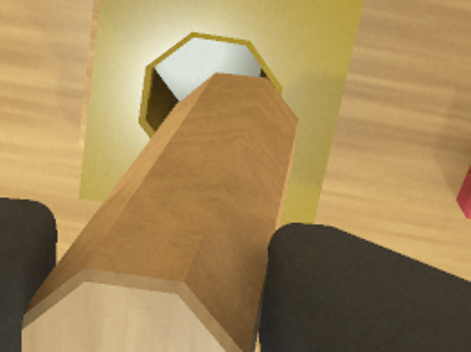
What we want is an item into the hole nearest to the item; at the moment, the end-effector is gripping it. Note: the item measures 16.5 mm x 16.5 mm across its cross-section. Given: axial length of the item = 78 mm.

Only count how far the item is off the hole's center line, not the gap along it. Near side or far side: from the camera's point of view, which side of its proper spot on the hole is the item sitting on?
Far side

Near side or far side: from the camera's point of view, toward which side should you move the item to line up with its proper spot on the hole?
Near side

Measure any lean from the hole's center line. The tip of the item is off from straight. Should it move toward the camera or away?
toward

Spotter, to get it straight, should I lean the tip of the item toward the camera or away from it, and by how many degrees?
Toward the camera, 4°

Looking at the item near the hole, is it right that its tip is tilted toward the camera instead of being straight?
No

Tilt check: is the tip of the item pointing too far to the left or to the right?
right

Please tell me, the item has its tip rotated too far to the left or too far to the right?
Too far to the right.

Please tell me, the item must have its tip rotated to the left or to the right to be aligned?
To the left.

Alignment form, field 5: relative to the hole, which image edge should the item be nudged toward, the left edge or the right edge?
Left edge

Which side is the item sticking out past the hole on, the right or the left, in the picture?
right
